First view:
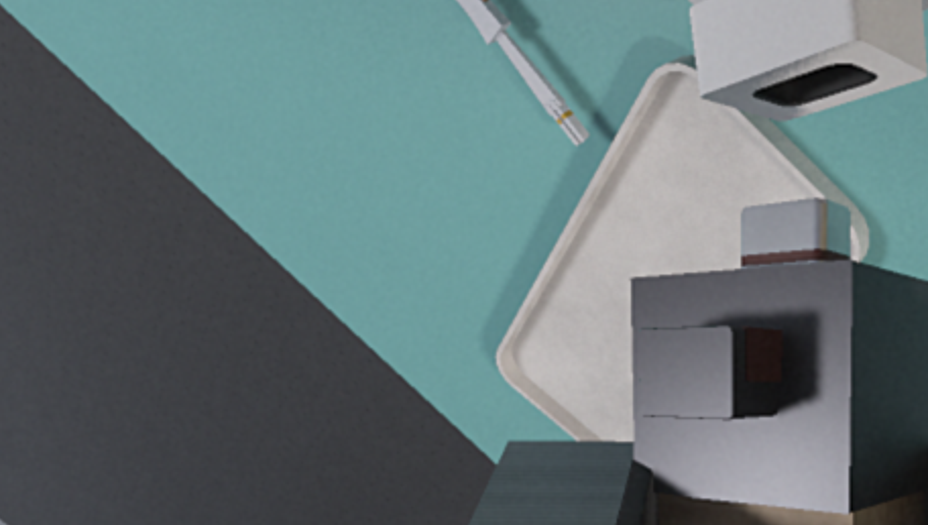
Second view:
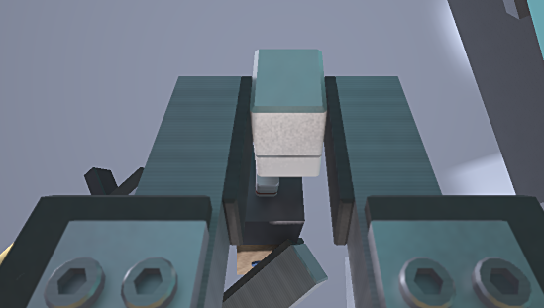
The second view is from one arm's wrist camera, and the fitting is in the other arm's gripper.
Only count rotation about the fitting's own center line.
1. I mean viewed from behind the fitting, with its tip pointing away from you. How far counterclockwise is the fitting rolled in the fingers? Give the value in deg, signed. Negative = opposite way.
32
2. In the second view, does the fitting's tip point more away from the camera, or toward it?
Toward
